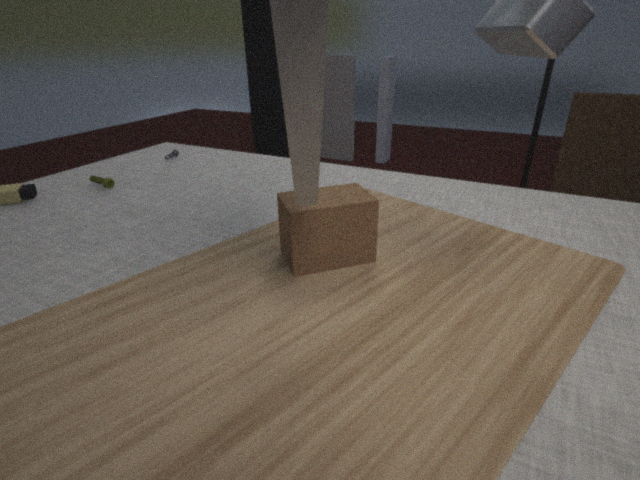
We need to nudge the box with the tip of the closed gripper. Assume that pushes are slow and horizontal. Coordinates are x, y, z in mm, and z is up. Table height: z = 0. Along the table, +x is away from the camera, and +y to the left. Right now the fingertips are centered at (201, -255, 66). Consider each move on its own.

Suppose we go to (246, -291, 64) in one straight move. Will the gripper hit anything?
No

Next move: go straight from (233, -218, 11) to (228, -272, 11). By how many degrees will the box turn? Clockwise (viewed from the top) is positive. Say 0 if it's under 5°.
-30

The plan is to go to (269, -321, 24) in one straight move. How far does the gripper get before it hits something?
About 46 mm

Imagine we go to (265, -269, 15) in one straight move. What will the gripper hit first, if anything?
The box

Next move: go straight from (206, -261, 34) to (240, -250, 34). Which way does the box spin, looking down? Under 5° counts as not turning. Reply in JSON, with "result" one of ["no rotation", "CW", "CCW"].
{"result": "CW"}

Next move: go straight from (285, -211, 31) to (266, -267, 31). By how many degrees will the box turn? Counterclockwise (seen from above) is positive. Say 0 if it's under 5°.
-15

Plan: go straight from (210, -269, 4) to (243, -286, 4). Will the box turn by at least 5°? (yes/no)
yes

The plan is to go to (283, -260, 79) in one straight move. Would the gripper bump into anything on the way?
No.

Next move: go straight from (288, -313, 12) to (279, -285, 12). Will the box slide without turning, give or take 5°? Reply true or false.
false
